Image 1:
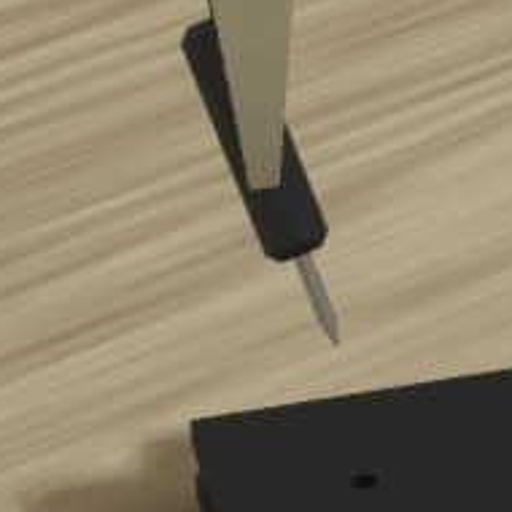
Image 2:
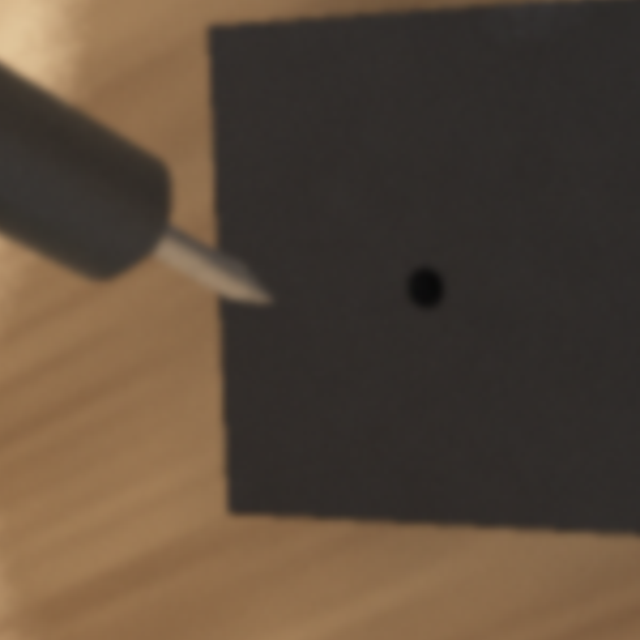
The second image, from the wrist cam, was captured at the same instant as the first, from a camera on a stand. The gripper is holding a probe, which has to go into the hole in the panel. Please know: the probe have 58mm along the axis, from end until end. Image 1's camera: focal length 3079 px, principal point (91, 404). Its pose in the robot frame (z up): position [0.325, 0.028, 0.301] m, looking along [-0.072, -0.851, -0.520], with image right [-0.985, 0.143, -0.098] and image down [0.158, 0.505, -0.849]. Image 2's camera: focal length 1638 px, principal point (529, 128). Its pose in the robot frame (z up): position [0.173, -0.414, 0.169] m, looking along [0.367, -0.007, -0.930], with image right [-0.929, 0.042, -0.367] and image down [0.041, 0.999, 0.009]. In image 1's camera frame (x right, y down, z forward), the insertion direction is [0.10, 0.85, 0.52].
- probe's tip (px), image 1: (338, 346)
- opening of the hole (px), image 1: (364, 481)
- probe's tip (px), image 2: (270, 301)
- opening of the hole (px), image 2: (425, 288)
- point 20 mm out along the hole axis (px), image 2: (331, 310)
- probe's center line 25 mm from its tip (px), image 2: (57, 181)
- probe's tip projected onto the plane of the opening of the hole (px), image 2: (401, 274)
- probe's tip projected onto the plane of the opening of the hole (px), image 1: (346, 479)

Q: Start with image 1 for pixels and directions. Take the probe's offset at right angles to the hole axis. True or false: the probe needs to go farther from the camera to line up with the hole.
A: False

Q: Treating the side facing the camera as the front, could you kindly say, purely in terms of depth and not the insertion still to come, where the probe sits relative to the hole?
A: Behind it

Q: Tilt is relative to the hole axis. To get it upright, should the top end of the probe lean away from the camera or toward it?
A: toward

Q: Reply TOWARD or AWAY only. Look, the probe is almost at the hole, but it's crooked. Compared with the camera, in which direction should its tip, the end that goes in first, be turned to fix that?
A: AWAY

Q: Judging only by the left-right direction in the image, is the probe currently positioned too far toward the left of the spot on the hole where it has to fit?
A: Yes

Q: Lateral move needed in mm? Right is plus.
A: 2.9 mm

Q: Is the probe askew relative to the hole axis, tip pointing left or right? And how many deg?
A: right, 17.9°

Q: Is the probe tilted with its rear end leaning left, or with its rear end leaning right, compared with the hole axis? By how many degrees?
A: left, 17.9°
